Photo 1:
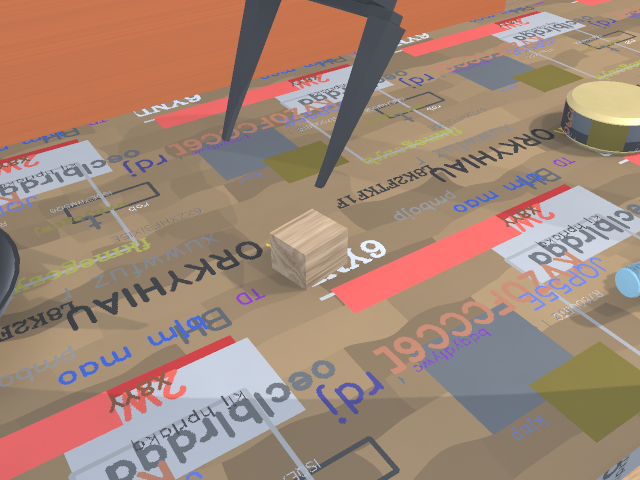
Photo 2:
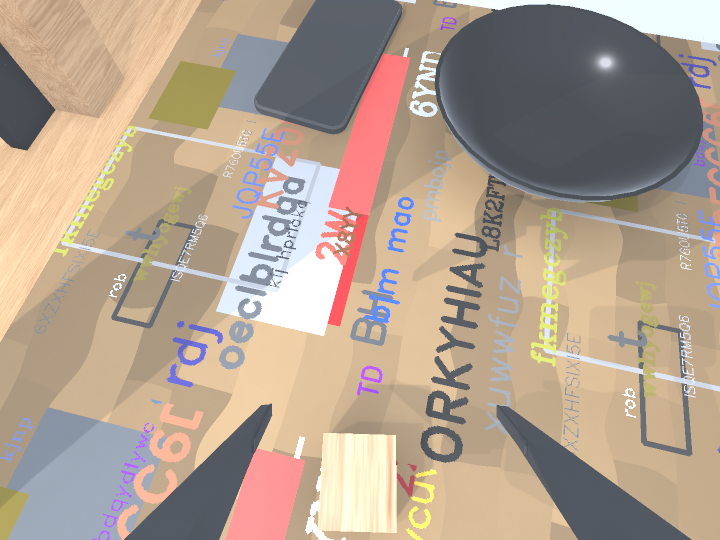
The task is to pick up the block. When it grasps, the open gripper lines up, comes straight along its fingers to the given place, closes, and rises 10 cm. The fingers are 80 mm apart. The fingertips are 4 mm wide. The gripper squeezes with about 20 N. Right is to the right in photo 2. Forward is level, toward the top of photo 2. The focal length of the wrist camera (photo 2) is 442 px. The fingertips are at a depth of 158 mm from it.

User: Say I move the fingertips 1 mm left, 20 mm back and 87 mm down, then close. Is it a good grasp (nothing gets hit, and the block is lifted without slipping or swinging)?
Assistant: Yes.

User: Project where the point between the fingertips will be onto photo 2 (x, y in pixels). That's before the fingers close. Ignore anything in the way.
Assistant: [373, 473]

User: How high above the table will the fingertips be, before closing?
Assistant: 4 mm

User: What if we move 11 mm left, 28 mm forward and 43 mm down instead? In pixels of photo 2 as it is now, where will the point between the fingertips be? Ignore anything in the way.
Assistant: [354, 360]

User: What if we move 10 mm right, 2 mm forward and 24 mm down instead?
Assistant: [405, 411]
